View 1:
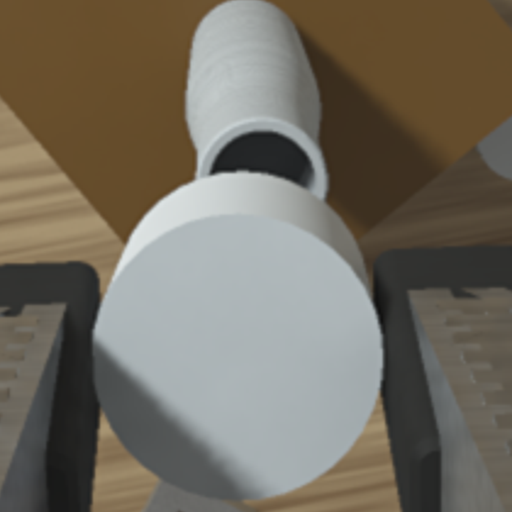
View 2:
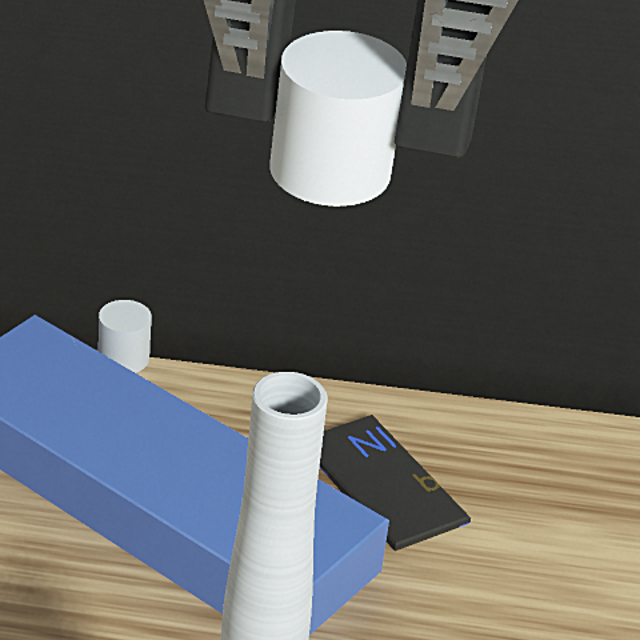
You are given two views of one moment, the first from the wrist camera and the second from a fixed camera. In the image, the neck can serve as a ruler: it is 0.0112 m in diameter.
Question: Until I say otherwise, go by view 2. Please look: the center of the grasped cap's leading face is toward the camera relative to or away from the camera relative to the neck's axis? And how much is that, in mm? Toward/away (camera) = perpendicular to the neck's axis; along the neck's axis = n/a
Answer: 0.2 mm toward

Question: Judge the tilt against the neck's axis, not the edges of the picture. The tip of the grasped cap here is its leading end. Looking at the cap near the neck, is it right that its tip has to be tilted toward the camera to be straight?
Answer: Yes

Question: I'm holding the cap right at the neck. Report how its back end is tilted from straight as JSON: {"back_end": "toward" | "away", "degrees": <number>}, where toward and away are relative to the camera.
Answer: {"back_end": "toward", "degrees": 2}
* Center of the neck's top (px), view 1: x=262, y=183
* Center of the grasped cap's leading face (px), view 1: x=242, y=297
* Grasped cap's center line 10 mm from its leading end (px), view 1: x=239, y=330
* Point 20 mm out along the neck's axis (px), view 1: x=267, y=230
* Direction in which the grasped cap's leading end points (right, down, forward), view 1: [0.02, -0.08, 1.00]
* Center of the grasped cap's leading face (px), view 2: x=329, y=171
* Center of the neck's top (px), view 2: x=290, y=394
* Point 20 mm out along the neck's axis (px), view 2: x=301, y=288
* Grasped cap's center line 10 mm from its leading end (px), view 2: x=338, y=110
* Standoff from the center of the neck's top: 40.7 mm
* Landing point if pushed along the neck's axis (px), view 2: x=304, y=397
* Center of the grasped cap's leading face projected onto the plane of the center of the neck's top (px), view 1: x=236, y=186
